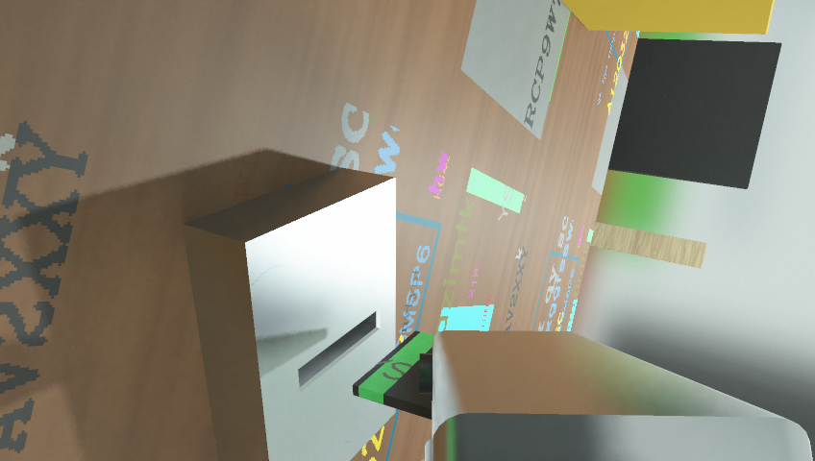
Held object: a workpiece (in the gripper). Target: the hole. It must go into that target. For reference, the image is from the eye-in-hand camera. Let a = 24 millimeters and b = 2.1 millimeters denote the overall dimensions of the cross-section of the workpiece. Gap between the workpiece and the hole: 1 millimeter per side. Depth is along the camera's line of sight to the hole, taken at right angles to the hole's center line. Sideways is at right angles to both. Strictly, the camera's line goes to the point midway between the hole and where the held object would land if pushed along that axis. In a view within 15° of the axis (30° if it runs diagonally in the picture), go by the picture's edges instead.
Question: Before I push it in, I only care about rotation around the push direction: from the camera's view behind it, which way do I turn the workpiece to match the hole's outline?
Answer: Counterclockwise
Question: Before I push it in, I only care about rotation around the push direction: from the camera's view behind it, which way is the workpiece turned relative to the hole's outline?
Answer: Clockwise
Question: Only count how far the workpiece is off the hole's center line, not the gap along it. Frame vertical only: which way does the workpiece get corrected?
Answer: Toward the bottom
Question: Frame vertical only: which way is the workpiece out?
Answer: Toward the top
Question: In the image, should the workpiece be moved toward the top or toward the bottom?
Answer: Bottom
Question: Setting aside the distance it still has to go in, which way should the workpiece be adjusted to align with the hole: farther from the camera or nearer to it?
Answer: Farther
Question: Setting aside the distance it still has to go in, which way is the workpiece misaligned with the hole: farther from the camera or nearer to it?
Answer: Nearer
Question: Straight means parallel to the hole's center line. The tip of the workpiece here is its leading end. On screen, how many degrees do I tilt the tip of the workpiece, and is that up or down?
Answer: 4.7°, up
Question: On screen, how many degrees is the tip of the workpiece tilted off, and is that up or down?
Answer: 4.7°, down
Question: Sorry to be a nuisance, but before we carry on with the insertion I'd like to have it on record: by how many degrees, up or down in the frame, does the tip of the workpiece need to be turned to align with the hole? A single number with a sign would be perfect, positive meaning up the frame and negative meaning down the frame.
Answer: +4.7°
